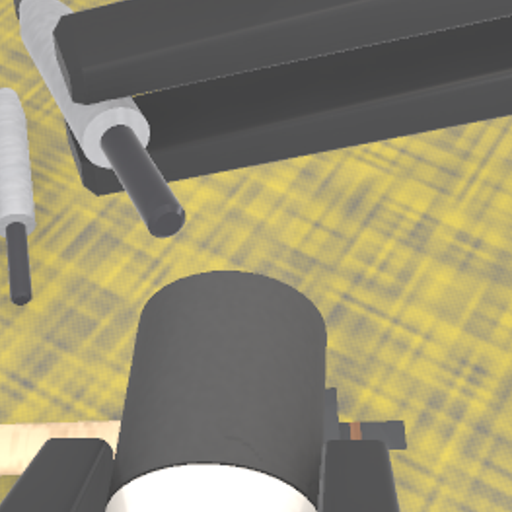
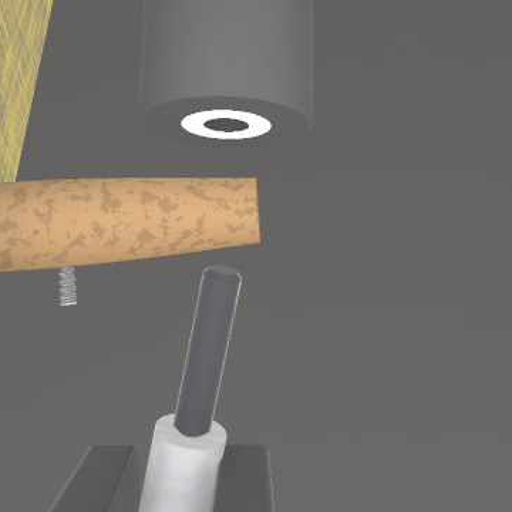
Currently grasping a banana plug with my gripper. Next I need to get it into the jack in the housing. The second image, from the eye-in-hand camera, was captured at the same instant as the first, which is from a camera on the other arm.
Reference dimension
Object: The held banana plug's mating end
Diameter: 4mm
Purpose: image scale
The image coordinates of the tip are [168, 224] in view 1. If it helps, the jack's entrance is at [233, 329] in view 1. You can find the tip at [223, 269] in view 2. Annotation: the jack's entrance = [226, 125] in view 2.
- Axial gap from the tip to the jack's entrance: 13.0 mm
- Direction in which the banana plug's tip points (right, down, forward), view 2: [0.21, -0.96, -0.19]
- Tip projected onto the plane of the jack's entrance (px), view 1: [151, 329]
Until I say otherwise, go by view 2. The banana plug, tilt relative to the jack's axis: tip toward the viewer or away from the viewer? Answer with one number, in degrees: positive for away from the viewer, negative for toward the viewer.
-27
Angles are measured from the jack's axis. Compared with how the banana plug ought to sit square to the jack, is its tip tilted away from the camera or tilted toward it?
Toward it
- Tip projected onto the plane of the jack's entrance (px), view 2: [226, 147]
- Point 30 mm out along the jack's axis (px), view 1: [255, 110]
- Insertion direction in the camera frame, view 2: [0.00, -0.97, 0.26]
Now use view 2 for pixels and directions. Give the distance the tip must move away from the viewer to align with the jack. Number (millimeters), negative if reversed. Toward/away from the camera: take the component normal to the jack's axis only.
-7.4
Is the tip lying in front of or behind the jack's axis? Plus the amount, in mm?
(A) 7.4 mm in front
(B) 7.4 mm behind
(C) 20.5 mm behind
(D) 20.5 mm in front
B
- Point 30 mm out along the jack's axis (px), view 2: [217, 447]
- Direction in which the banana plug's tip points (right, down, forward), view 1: [0.44, 0.44, -0.78]
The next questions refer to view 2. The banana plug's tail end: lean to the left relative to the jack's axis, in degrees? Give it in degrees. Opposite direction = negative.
9
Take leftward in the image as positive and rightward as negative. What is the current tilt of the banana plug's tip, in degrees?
-9°
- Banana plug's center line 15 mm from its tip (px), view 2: [196, 404]
